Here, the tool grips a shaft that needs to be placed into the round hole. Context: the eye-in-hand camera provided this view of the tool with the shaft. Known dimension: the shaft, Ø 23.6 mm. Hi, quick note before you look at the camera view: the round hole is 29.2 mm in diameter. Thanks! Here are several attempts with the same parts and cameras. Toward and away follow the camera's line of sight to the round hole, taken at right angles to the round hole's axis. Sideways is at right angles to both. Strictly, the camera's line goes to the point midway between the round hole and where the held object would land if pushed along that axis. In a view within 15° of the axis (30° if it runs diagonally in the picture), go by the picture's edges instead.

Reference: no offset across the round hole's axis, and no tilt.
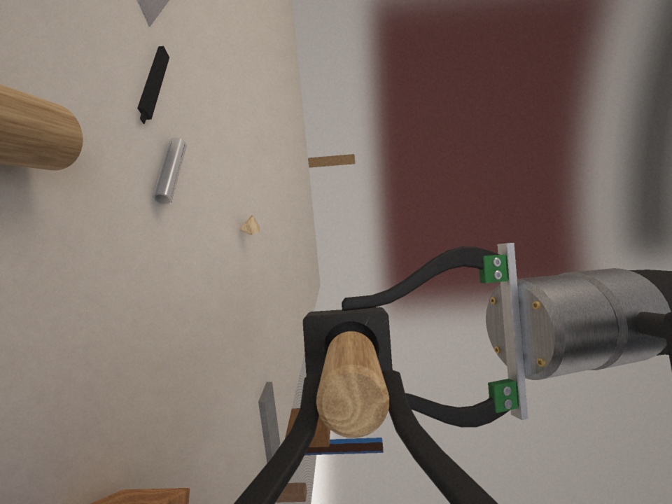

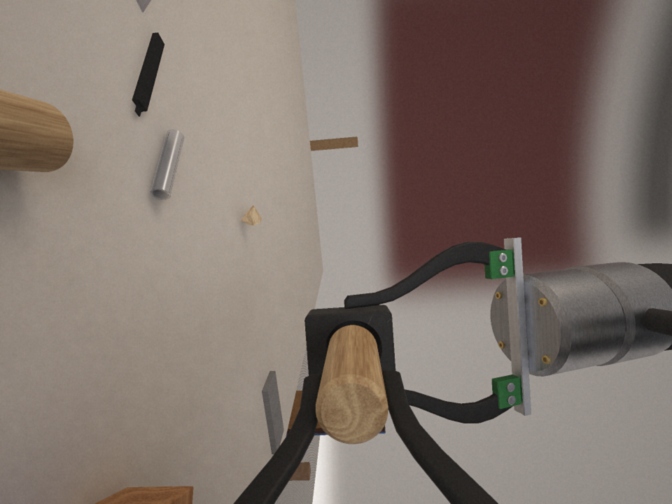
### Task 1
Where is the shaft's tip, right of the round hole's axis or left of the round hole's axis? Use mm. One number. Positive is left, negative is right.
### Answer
0.5

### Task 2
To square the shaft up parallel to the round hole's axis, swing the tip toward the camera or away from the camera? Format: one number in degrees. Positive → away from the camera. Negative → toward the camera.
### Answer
3

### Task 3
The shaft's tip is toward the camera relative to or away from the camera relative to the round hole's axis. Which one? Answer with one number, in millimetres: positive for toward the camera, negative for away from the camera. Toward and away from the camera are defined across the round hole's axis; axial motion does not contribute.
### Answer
2.9

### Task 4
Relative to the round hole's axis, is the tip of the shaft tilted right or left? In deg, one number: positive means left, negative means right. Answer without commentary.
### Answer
-1
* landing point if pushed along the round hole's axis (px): (352, 343)

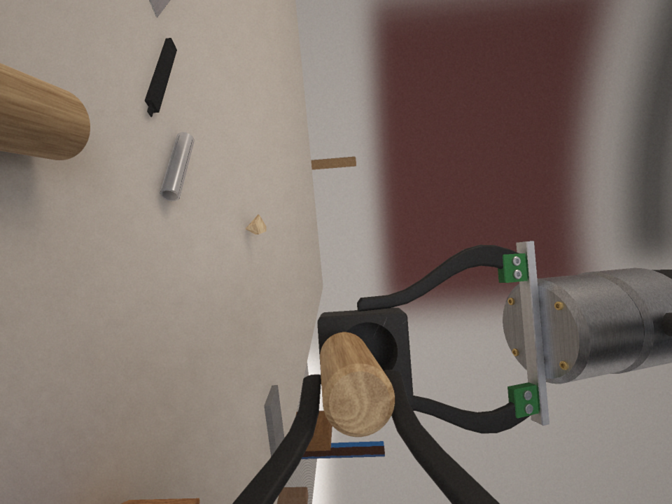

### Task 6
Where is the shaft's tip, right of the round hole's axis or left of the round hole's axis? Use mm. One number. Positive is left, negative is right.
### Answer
12.0

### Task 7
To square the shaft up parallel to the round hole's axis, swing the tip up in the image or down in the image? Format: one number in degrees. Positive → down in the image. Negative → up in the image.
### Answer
0

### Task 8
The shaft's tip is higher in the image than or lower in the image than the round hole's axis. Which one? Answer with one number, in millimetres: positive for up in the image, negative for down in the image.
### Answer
-1.4

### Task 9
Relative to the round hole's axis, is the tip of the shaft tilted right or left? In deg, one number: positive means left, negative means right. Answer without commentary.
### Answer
5
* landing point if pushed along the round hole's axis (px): (343, 354)

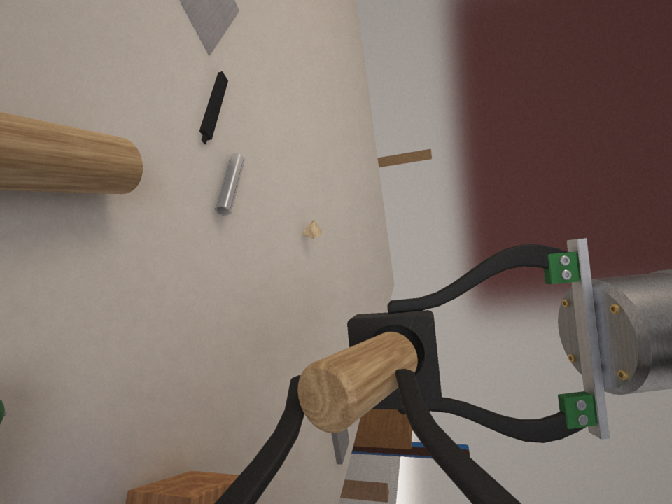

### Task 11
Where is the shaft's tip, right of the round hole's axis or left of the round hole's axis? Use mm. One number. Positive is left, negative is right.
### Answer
-0.9

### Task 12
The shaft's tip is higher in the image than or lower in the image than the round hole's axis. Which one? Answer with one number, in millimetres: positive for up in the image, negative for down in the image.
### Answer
2.1

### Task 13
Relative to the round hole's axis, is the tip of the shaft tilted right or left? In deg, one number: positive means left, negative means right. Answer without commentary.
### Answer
-17
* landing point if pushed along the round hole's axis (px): (397, 349)

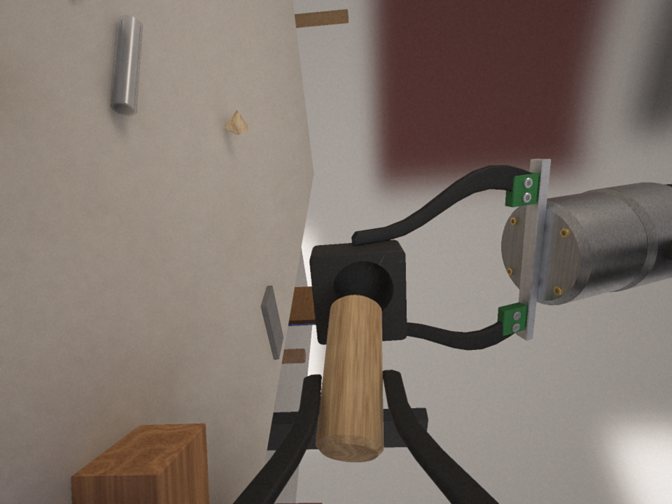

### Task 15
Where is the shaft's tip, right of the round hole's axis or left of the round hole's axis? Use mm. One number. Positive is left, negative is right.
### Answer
4.3

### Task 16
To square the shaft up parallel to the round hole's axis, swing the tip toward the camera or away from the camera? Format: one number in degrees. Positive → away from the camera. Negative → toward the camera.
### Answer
27

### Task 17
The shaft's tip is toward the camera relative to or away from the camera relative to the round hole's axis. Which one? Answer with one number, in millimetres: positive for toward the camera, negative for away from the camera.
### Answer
-5.4

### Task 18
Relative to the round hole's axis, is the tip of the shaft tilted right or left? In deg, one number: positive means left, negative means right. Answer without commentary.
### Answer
-7
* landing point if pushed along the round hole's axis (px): (355, 301)

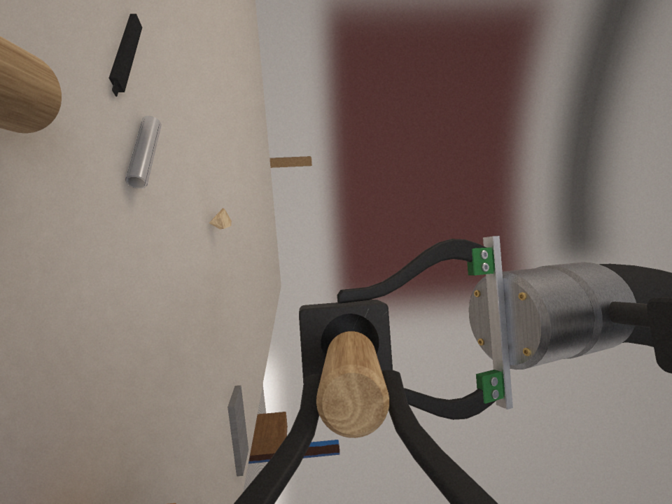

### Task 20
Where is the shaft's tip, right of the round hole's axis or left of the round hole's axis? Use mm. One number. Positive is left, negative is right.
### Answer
-0.3

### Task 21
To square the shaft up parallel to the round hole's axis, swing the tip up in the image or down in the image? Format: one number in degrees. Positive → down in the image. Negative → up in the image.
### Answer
0

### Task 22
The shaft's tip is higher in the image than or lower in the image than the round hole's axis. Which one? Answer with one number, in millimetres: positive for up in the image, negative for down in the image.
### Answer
-5.2

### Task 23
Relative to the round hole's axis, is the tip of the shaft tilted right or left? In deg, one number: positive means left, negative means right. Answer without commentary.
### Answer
-7
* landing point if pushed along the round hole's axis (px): (350, 353)

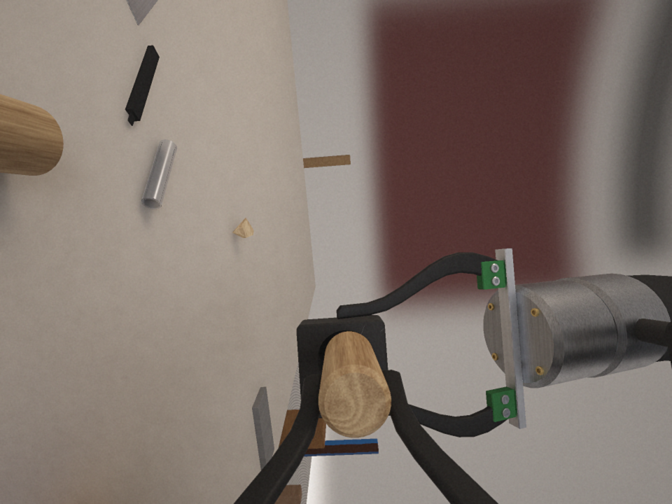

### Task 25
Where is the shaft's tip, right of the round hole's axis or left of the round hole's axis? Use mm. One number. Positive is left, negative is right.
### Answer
-1.4

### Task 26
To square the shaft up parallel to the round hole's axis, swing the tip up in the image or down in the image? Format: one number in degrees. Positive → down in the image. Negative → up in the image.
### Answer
0

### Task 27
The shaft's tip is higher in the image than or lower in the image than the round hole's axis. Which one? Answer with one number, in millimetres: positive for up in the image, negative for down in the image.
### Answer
3.6

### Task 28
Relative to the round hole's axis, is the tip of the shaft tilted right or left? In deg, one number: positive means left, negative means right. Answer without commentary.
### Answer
1
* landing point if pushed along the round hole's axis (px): (348, 352)

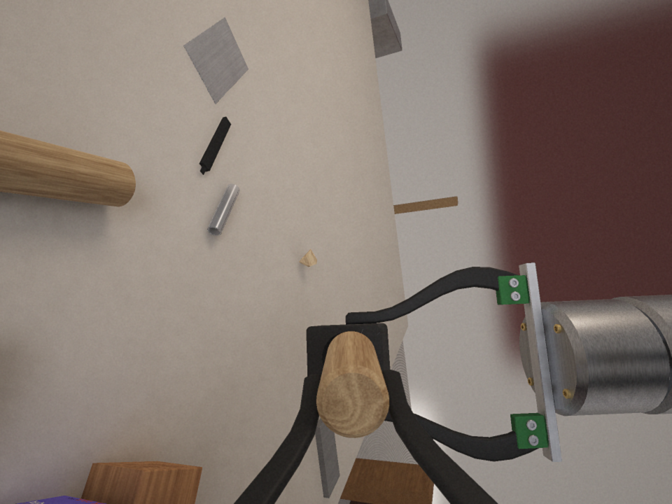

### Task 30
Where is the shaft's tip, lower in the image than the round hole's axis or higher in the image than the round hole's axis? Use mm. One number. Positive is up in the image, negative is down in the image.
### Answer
1.2

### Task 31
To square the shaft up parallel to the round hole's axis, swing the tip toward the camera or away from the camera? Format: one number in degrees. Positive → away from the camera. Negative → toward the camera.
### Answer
-13

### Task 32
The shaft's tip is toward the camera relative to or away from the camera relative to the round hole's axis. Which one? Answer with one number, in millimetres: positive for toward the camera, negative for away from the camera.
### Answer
11.2

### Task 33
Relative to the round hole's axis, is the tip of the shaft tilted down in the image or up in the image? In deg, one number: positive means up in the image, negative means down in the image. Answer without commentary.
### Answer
13
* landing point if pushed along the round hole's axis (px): (363, 349)
